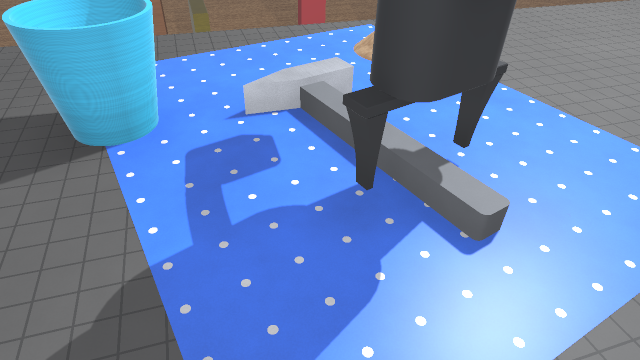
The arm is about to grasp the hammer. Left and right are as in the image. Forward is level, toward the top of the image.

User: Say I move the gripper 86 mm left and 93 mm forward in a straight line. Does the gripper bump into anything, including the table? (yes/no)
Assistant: yes
